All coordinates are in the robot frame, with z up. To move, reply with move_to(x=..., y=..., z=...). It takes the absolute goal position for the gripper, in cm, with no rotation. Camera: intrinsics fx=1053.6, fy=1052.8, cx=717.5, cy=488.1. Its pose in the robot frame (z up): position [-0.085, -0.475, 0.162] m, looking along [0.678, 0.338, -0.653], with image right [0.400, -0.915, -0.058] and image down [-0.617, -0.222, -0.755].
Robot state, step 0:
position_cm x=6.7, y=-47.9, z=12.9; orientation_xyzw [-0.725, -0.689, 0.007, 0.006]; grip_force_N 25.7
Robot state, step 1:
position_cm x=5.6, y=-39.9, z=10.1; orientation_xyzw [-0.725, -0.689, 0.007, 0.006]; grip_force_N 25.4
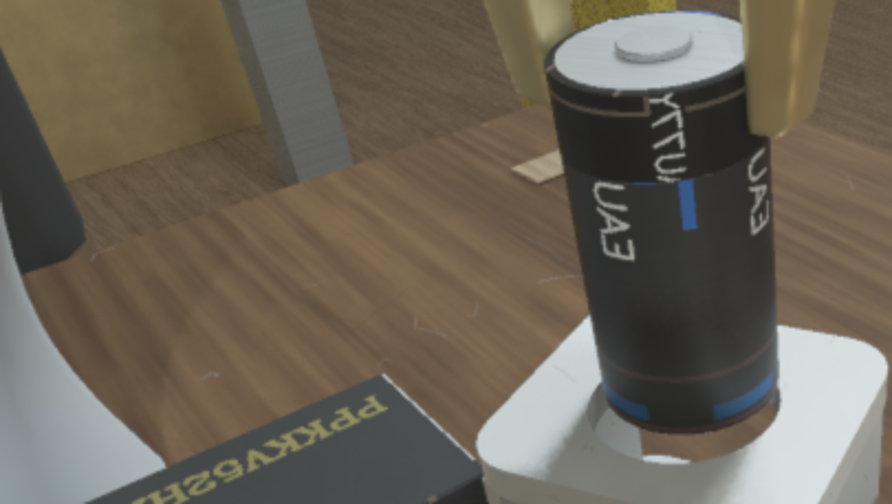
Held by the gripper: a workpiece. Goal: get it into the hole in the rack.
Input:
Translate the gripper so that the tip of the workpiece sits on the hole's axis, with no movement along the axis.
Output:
move_to(x=5.0, y=-40.0, z=10.1)
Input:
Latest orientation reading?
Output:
[-0.725, -0.689, 0.007, 0.006]
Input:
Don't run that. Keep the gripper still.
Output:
move_to(x=5.6, y=-39.9, z=10.1)
